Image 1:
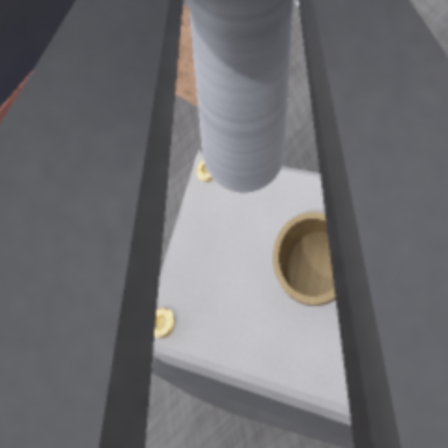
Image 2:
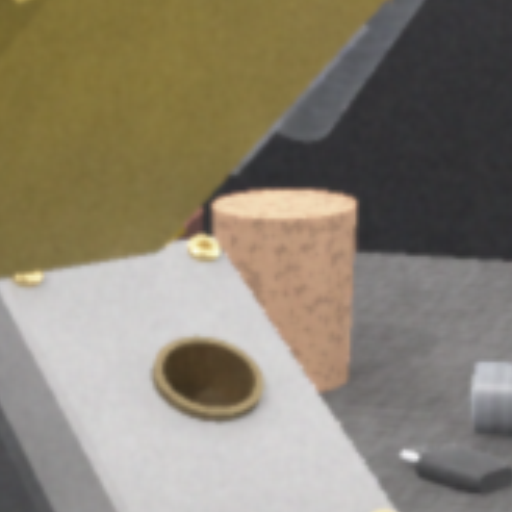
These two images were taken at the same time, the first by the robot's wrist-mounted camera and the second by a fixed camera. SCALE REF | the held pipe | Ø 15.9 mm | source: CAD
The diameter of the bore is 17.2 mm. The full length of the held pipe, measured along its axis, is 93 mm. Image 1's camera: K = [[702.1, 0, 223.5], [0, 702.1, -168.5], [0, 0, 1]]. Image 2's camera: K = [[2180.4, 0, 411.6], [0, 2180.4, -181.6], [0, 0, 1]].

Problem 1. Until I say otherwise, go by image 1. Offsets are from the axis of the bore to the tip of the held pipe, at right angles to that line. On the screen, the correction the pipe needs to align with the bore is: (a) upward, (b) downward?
(b) downward
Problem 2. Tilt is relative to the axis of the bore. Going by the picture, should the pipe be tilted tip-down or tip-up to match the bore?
tip-up
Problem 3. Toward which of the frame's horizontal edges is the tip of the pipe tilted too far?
Toward the bottom edge
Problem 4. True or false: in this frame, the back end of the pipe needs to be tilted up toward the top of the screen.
False
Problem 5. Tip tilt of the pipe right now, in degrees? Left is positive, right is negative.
+16°
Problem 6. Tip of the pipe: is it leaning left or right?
Left.
